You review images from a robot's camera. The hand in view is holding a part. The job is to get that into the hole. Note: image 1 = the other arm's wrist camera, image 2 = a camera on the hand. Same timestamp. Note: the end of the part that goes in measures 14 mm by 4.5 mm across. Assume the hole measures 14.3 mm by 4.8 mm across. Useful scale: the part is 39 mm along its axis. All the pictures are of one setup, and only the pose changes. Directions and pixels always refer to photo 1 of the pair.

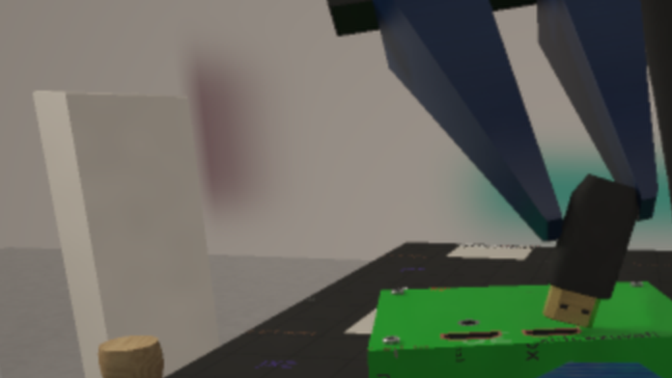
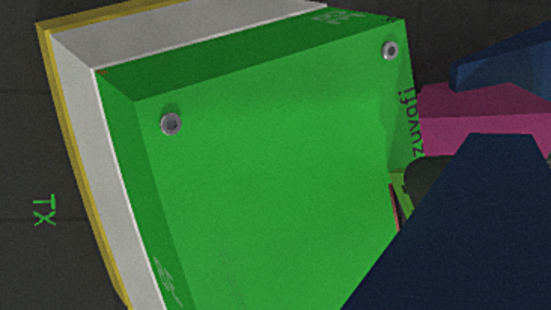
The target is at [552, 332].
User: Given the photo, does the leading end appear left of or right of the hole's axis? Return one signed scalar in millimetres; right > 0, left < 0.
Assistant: 4
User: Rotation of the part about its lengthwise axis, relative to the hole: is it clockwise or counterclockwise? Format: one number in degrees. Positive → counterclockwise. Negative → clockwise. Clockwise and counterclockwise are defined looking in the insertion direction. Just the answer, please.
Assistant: 2.7
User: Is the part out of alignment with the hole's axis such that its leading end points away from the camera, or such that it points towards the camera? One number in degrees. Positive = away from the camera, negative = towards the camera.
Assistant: -4.4
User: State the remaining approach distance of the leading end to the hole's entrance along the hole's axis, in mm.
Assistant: 3 mm

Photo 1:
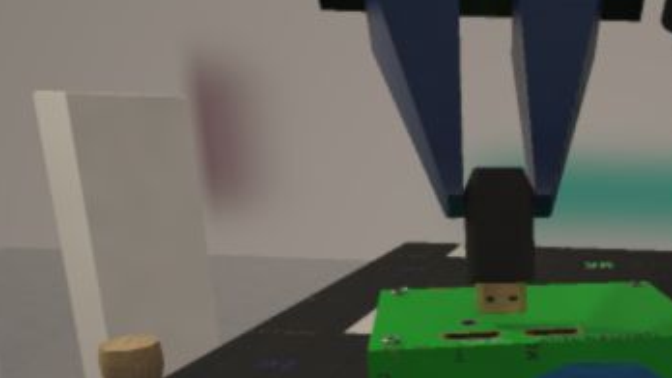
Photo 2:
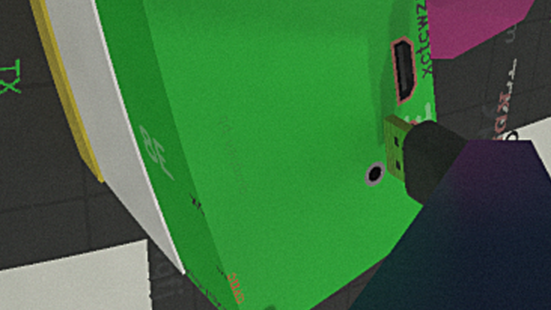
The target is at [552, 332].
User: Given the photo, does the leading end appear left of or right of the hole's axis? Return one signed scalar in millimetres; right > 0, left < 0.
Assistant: -14
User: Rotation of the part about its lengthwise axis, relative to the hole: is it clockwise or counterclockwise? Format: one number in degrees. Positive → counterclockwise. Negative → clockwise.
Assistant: -3.1
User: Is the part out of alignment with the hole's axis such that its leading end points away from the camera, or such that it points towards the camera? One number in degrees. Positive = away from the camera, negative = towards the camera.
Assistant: -3.6
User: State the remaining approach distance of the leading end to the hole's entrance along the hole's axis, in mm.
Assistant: 4 mm

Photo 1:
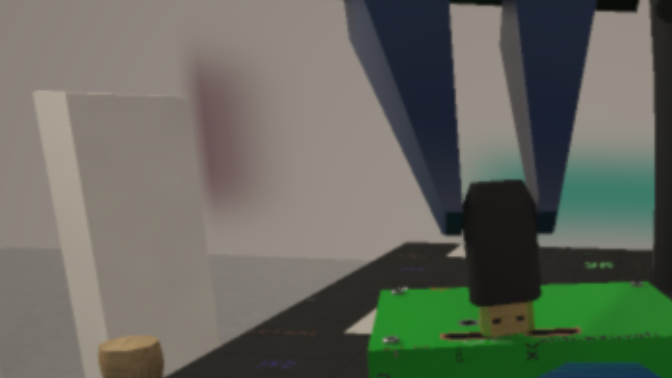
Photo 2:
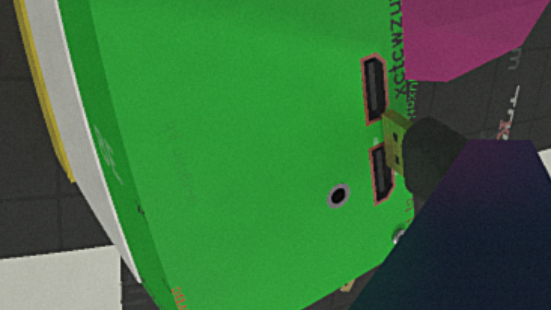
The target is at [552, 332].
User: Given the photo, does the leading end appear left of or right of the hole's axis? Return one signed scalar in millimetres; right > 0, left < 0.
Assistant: -12
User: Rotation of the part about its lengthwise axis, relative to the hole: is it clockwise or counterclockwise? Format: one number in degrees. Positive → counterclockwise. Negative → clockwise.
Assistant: 3.0
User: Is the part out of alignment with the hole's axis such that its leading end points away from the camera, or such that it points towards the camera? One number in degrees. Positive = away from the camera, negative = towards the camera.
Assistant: 0.3
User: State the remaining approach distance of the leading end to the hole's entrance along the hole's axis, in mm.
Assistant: 1 mm

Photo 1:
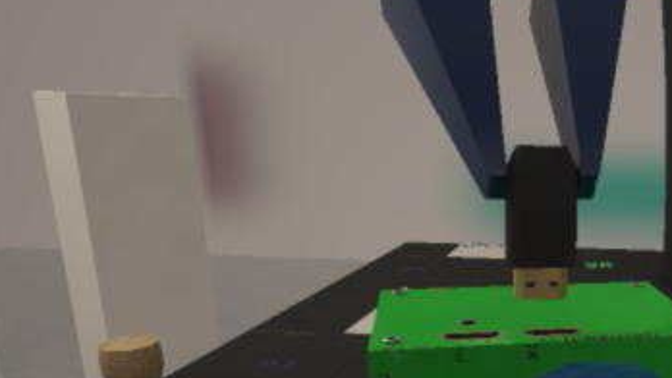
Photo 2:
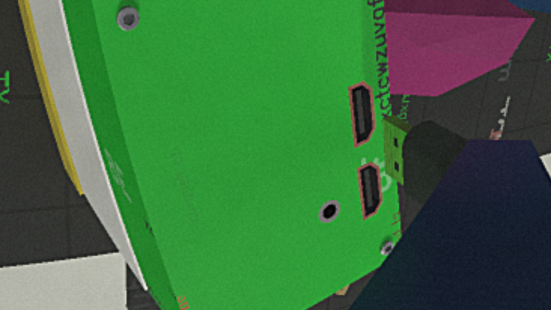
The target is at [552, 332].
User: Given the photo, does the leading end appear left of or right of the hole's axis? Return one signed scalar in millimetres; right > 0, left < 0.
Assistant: -3
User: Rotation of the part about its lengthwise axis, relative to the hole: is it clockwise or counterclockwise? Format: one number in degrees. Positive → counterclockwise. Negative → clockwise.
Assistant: -2.2
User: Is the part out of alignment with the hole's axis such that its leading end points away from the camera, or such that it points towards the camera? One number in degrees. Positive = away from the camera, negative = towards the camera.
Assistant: 0.0
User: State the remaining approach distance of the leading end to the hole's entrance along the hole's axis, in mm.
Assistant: 10 mm

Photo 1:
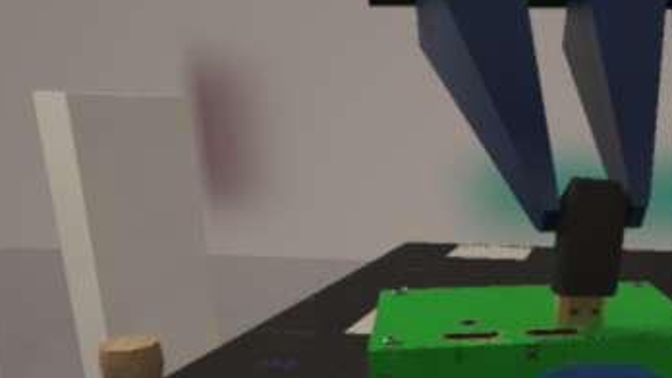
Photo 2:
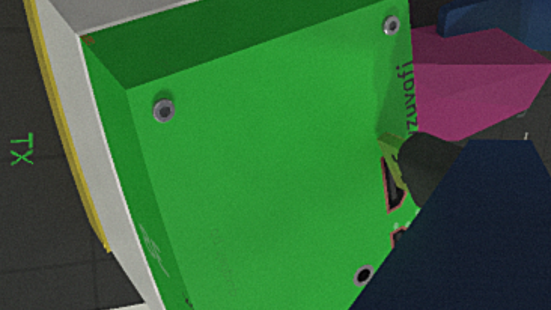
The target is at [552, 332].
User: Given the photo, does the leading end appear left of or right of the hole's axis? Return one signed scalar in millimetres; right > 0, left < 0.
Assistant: 7
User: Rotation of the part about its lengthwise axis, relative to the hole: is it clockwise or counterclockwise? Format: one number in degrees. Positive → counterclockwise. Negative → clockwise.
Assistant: 13.0
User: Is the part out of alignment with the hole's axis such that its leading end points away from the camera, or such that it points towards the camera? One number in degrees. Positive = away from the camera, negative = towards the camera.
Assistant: -1.2
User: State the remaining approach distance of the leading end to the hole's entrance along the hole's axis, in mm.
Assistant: 2 mm
